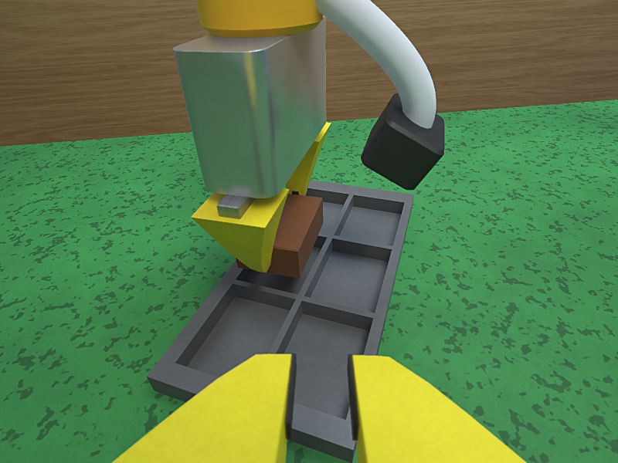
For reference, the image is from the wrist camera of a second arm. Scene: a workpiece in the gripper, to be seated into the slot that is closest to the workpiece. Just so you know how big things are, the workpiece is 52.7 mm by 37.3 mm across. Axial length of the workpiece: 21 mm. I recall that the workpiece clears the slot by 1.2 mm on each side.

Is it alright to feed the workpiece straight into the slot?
No. Twist the workpiece 4° clockwise, as seen from its top. Then slide it straight in.
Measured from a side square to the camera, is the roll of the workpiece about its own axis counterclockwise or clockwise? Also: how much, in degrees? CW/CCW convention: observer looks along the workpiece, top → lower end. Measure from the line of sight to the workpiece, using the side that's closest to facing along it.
Clockwise, 23°
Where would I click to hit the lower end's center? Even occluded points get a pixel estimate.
[283, 244]
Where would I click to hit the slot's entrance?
[284, 257]
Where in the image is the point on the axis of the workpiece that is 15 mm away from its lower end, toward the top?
[281, 225]
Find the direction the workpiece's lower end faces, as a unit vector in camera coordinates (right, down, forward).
[0.04, 0.79, 0.61]
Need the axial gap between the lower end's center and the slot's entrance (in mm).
10.1 mm
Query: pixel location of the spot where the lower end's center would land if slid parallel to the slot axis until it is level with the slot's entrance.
[284, 257]
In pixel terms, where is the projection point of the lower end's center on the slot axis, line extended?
[283, 244]
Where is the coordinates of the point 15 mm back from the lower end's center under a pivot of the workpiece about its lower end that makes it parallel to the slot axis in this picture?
[281, 224]
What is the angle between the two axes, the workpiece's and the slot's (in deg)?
1°
